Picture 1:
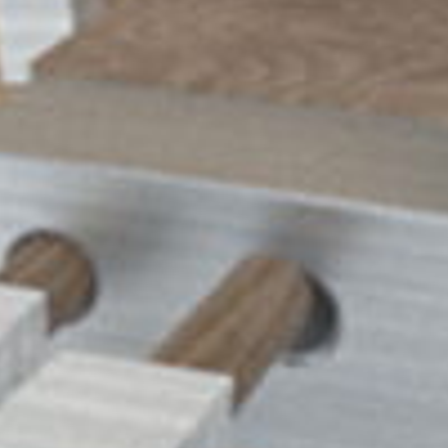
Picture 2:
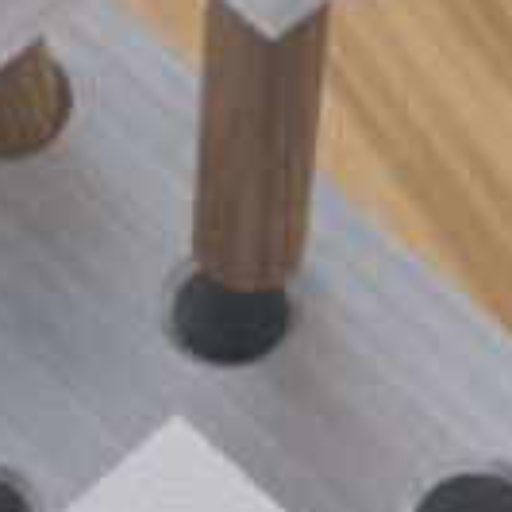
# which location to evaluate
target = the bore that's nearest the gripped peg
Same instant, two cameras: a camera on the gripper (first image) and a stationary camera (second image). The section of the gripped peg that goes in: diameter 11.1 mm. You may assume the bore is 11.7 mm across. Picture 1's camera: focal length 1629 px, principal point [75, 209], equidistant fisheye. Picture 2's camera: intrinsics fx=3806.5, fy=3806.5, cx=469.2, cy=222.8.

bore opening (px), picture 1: [290, 318]
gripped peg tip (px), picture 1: [267, 296]
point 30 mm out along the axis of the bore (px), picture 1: [215, 429]
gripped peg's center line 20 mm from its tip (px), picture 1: [224, 348]
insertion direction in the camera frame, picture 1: [0.39, -0.36, 0.85]
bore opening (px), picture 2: [230, 305]
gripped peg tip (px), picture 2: [248, 241]
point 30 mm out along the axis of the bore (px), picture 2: [205, 144]
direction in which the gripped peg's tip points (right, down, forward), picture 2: [-0.09, 0.55, 0.83]
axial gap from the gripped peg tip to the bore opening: 4.2 mm
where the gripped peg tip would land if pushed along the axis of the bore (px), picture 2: [251, 263]
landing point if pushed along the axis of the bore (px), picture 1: [277, 282]

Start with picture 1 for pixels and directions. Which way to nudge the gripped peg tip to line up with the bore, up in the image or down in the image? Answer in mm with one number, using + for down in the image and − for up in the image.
4.6

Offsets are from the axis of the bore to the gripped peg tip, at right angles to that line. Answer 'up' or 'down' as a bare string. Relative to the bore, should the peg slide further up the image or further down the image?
down

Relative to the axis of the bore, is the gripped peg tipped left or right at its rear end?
right

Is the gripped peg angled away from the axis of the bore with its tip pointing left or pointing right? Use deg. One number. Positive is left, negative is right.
2

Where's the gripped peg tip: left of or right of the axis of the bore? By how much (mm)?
1.9 mm left

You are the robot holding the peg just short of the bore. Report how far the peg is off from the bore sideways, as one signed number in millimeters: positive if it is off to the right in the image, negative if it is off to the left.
-1.9 mm

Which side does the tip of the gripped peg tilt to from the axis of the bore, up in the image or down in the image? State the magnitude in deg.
7 degrees down

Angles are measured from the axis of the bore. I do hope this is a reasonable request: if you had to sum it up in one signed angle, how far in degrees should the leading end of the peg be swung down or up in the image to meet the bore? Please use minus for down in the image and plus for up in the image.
+7°
